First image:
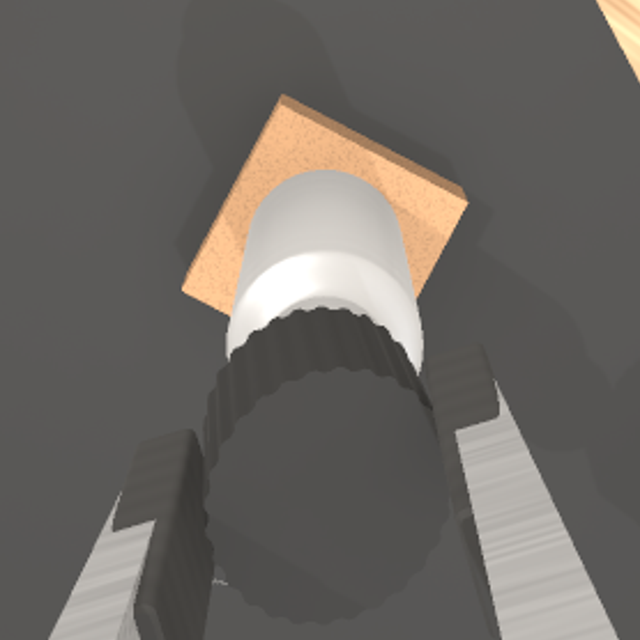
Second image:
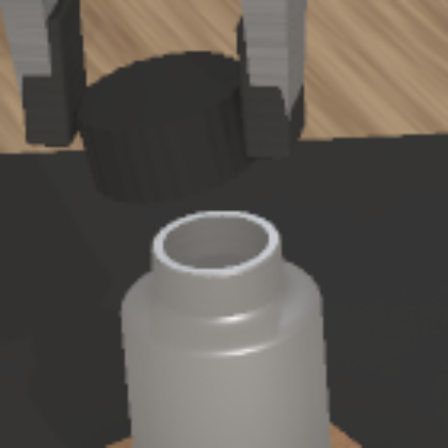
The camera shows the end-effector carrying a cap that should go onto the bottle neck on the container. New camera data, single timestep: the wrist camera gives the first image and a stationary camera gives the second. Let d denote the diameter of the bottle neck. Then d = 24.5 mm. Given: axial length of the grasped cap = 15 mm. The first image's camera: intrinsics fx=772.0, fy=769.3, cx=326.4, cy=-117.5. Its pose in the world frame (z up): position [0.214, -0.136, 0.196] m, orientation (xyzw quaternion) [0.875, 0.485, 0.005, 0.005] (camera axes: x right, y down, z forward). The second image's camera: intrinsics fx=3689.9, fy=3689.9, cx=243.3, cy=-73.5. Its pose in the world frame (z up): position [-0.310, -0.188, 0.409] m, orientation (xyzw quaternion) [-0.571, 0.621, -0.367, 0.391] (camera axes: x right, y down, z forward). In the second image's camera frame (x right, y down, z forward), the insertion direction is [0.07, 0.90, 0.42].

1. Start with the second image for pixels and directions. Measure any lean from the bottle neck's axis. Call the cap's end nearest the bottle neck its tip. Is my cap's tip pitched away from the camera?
No.
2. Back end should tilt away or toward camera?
toward
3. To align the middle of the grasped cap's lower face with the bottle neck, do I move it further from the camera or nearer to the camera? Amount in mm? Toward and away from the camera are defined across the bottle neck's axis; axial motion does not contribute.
11.9 mm further
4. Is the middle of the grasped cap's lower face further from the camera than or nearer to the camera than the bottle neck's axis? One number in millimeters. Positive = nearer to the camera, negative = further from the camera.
11.9
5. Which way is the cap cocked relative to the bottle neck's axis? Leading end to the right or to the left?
right
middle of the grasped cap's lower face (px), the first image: (314, 417)
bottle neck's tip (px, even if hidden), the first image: (325, 394)
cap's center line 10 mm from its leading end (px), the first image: (326, 468)
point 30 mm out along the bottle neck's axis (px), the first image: (325, 542)
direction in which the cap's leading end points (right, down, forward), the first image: [-0.17, 0.02, 0.99]
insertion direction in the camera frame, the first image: [0.00, -0.01, 1.00]
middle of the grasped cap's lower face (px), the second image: (177, 161)
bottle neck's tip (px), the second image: (215, 241)
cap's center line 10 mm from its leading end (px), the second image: (165, 113)
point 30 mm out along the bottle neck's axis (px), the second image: (204, 100)
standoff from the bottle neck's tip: 24.2 mm
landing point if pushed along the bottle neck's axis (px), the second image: (187, 276)
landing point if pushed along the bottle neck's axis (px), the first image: (316, 319)
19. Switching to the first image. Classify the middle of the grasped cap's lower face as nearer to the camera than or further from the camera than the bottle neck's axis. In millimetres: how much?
13.2 mm nearer
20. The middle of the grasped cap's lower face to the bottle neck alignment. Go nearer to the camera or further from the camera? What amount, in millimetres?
13.2 mm further
